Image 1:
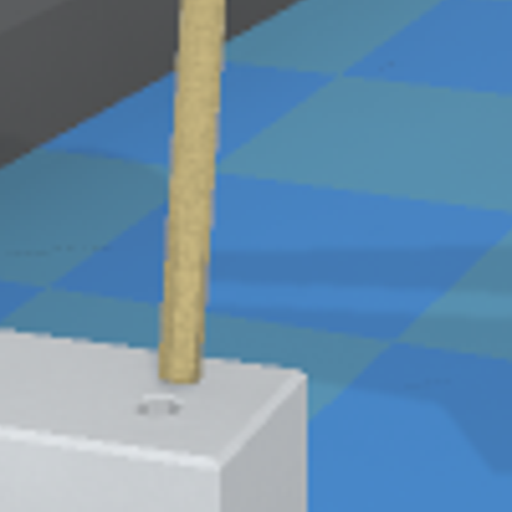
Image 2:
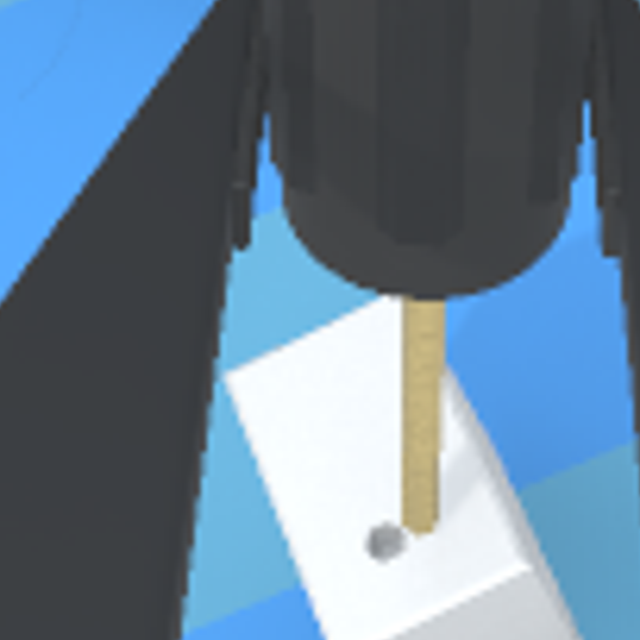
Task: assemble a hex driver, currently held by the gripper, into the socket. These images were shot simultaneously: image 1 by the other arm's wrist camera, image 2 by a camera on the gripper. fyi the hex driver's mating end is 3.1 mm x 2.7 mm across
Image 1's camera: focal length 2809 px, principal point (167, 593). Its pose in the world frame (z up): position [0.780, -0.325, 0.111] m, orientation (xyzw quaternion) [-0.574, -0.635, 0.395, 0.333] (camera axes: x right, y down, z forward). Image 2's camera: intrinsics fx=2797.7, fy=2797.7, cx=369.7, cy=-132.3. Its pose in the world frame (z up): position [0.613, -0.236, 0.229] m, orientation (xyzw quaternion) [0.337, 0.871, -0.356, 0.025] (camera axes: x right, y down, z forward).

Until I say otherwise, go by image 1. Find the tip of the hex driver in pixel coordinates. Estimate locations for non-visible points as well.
(179, 381)
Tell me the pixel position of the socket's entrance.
(159, 406)
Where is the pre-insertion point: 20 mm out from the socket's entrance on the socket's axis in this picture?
(150, 132)
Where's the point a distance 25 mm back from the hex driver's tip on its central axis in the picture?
(202, 23)
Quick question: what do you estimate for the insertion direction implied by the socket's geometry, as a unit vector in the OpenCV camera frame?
[0.03, 0.88, 0.47]
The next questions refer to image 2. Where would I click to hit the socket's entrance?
(384, 540)
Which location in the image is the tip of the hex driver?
(420, 521)
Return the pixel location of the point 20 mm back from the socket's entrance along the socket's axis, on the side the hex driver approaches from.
(309, 425)
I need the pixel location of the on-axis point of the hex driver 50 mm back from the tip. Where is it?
(427, 95)
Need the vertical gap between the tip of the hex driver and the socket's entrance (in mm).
0.6 mm
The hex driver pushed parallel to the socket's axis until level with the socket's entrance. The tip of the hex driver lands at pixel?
(422, 524)
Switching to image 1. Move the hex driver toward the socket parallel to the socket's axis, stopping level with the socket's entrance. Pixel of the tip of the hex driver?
(179, 388)
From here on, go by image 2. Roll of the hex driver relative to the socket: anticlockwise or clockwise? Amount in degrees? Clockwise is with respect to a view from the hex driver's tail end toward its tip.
Hard to tell from this view: somewhere between 9 degrees clockwise and 27 degrees anticlockwise. I'd look again from closer, or from another side.
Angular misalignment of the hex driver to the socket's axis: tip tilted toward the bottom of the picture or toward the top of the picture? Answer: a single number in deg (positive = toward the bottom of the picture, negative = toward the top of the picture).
8
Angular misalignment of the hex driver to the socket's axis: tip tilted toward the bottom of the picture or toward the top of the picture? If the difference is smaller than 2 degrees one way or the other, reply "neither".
Down
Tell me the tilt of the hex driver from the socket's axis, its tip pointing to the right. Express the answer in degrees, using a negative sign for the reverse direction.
-16
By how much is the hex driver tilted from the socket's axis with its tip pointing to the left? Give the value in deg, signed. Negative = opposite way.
16
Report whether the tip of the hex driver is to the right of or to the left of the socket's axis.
Right
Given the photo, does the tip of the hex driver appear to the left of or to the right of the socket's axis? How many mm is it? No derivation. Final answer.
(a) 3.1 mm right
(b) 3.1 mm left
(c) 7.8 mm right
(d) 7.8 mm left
a
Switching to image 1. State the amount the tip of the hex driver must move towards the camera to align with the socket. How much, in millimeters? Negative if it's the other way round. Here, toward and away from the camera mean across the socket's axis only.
2.9
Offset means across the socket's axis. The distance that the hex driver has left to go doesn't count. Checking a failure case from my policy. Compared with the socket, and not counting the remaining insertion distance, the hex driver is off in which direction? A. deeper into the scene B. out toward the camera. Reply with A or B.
A
